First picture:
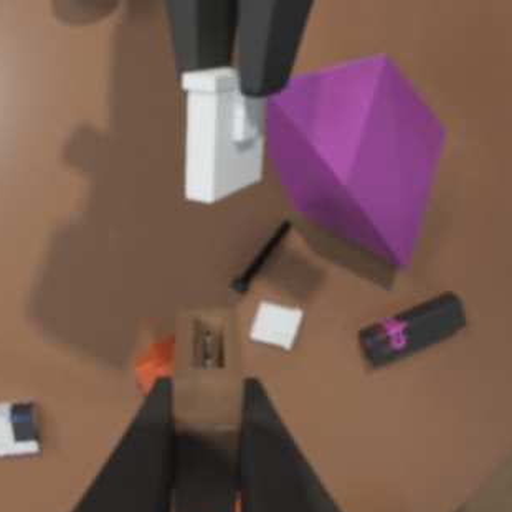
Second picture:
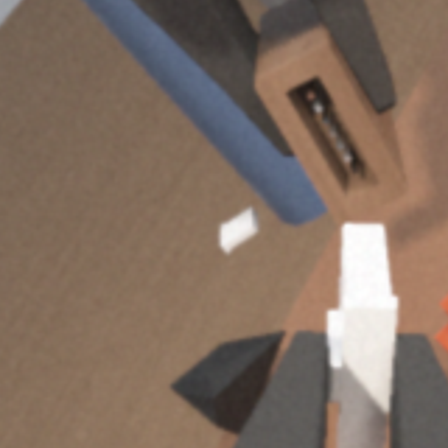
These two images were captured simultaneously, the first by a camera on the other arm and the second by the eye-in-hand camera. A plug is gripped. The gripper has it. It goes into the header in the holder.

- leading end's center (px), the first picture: (225, 188)
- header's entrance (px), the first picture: (208, 340)
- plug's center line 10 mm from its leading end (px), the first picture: (228, 127)
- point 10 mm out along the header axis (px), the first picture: (209, 283)
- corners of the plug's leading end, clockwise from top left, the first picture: (185, 198), (237, 175), (261, 180), (211, 203)
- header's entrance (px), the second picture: (333, 138)
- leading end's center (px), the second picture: (359, 289)
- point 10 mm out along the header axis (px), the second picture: (336, 171)
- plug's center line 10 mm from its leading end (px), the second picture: (362, 337)
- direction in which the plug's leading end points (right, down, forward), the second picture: [0.00, -0.57, 0.82]
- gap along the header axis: 22.6 mm
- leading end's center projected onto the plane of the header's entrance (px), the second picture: (350, 201)
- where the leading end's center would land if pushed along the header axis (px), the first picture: (221, 316)
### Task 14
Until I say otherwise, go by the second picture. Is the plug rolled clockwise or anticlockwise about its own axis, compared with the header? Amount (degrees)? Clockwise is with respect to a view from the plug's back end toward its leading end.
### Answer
30° clockwise
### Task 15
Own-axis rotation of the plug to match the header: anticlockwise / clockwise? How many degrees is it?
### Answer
30° anticlockwise
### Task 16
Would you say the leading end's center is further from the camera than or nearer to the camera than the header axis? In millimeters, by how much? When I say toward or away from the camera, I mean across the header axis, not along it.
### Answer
9.2 mm further
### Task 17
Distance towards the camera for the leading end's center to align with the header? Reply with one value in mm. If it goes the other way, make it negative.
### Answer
9.2
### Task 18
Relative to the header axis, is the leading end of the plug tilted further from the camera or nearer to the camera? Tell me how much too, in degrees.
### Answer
0°
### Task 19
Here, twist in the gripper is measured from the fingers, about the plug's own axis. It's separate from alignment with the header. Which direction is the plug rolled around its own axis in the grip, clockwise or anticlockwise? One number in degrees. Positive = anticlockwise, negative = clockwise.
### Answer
-2
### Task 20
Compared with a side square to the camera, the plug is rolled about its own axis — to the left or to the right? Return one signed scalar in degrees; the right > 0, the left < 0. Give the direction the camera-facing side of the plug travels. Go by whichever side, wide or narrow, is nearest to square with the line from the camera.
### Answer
6
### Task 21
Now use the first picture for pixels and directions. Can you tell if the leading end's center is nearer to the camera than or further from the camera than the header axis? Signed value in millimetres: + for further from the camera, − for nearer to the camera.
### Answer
9.1
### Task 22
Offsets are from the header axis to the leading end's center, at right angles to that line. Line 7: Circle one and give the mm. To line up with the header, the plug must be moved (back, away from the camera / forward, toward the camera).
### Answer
Forward, toward the camera, 9.1 mm
